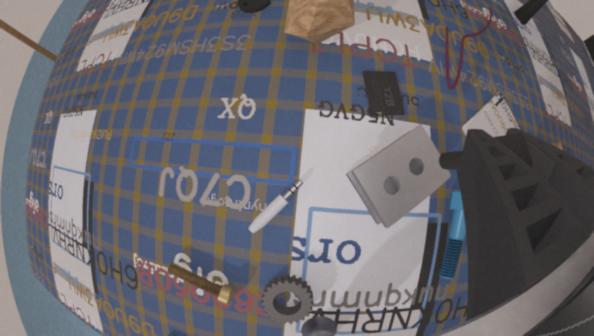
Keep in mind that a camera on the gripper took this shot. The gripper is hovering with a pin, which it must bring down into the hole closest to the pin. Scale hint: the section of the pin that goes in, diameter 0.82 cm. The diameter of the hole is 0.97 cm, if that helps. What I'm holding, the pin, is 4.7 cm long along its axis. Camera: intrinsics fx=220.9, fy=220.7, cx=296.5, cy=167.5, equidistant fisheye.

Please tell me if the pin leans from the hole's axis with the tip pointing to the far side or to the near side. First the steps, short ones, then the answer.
If it were straight, the pin would be seen about 38° from end-on
It's seen about 35° from end-on
Its back end leans 38 - 35 = 3° to the near side, so its tip points to the far side
Answer: Far side
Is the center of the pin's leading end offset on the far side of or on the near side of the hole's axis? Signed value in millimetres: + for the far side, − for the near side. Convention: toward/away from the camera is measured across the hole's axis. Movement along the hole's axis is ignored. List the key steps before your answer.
Tip at (444, 160), hole at (416, 166)
Gap along the axis ≈ 19.2 mm
Pushed straight in, it lands at (424, 165)
Its miss has a component of 7.8 px to the far side
Scale that way ≈ 1.49 px/mm
Offset = 7.8 / 1.49 = 5.2 mm
Answer: 5.2
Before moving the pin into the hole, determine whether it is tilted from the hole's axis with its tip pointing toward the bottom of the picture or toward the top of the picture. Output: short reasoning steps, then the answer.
Tip at (444, 160)
30 mm back along its center line: (486, 159)
If it were straight, that would be at (487, 149)
The difference has a component of 10.0 px toward the bottom of the picture
At about 2.78 px/mm, that's 10.0 / 2.78 = 3.6 mm
Its back end leans asin(3.6 / 30) = 7° that way, so its tip points toward the top of the picture
Answer: Up
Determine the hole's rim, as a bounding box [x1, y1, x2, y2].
[409, 157, 423, 175]
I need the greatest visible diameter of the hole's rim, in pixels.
18
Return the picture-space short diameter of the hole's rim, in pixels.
15
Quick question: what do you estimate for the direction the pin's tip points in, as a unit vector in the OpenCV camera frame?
[0.06, -0.02, 1.00]
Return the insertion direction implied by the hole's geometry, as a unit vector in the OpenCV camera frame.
[0.03, 0.11, 0.99]
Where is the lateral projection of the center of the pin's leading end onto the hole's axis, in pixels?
(435, 161)
